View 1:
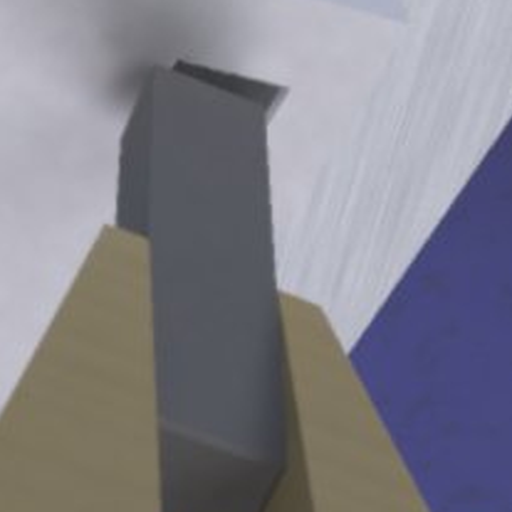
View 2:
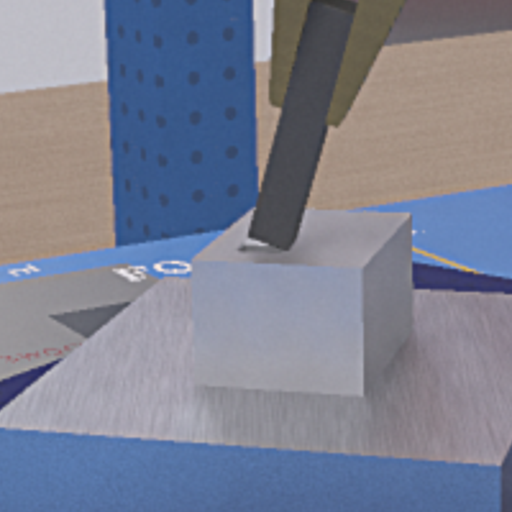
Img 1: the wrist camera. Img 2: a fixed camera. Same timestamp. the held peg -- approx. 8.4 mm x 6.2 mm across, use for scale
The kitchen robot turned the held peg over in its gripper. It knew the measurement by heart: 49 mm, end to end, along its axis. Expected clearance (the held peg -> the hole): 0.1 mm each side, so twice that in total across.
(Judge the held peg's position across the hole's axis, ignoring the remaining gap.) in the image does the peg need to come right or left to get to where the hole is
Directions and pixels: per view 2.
left

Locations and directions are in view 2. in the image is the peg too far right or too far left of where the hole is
too far right

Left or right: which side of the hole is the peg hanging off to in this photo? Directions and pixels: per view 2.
right

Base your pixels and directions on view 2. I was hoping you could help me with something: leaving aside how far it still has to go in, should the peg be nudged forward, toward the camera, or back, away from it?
back

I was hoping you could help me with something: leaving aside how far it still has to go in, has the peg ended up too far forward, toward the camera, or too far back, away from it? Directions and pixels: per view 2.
forward

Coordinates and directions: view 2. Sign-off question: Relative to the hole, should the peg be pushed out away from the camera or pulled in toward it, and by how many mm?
Out away from the camera, 0.7 mm

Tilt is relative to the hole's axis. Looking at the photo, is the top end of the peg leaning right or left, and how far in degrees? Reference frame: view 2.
Right, 15°

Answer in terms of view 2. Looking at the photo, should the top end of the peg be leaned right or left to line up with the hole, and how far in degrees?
Left, 15°

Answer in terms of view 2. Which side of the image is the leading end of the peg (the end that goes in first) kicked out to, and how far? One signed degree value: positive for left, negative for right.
15°

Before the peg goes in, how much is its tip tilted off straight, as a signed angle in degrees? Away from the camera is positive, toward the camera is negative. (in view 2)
+15°
